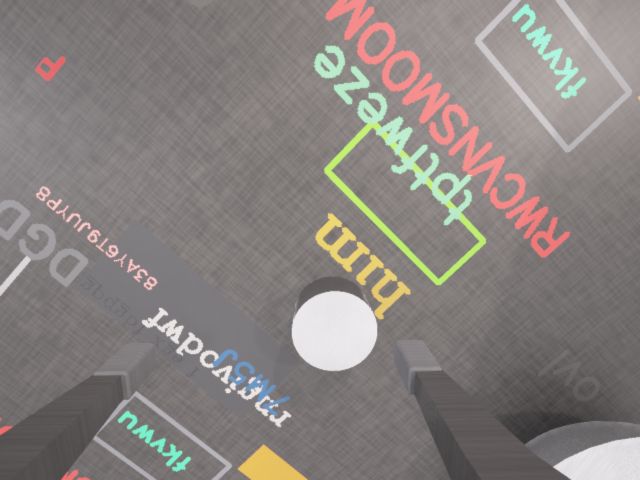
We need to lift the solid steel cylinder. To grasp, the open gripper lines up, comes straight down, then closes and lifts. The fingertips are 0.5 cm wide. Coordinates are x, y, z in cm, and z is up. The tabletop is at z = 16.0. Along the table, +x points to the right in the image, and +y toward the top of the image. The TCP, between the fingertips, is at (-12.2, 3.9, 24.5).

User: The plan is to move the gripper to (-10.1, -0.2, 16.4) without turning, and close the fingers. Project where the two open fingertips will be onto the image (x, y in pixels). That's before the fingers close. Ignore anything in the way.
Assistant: (271, 344) and (393, 342)

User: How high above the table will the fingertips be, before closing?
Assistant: 0.4 cm

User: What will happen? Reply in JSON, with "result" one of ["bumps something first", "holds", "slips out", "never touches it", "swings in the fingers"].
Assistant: {"result": "slips out"}

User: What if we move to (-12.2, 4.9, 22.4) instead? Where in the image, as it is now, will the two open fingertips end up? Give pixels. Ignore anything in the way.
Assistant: (182, 295) and (380, 293)

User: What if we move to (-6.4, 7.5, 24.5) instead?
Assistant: (365, 228) and (613, 228)

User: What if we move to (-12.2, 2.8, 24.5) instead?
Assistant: (160, 390) and (392, 387)

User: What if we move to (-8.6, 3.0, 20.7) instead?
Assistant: (292, 325) and (458, 323)

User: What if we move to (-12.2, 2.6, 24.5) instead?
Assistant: (160, 396) and (392, 393)

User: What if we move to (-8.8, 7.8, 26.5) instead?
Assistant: (265, 229) and (587, 228)

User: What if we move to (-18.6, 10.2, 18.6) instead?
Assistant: (50, 141) and (213, 142)
